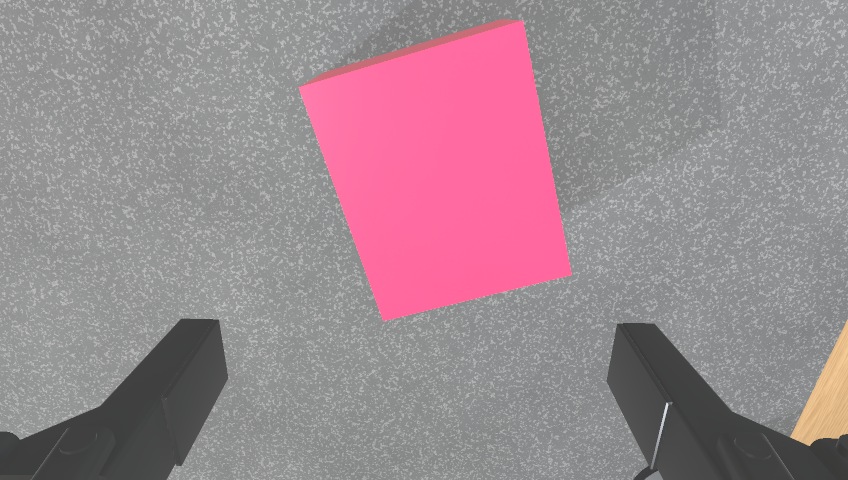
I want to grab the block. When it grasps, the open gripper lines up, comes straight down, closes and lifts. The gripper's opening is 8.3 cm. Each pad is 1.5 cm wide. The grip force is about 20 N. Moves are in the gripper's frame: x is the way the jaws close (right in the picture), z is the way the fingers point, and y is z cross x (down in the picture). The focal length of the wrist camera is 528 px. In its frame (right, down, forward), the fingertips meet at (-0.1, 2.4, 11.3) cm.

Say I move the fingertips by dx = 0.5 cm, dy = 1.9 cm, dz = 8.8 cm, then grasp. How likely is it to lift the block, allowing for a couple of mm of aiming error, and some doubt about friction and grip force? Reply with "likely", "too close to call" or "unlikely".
unlikely

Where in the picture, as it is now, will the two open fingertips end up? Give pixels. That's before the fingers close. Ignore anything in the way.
(324, 256) and (541, 258)

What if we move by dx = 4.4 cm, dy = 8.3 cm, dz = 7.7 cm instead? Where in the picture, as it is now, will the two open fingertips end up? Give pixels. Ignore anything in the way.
(424, 410) and (627, 412)

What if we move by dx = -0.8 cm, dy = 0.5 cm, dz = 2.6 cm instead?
(231, 307) and (545, 310)

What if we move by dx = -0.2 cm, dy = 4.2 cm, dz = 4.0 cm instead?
(278, 388) and (542, 390)

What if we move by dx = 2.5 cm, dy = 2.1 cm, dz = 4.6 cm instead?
(363, 319) and (630, 322)
